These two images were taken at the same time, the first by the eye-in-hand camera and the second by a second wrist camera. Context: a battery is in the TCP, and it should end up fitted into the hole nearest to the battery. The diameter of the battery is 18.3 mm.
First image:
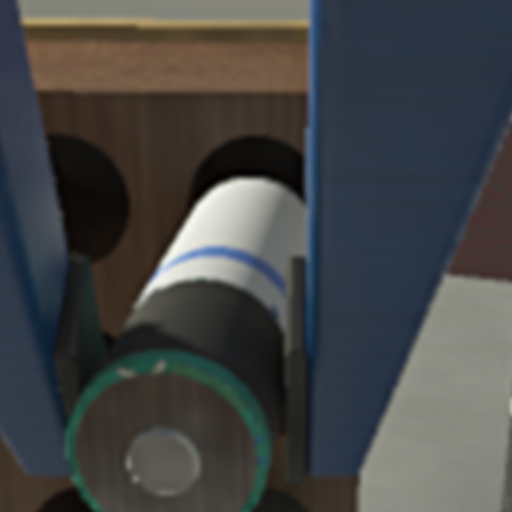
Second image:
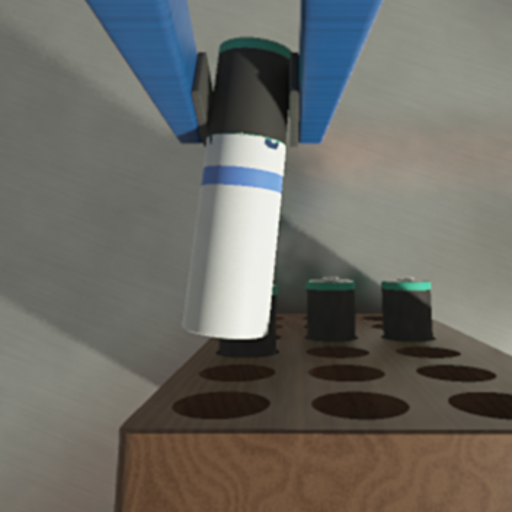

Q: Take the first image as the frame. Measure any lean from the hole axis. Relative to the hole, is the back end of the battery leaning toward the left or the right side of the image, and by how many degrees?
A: Toward the left side, 5 degrees
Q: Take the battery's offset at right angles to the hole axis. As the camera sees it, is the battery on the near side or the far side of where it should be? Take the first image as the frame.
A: the far side
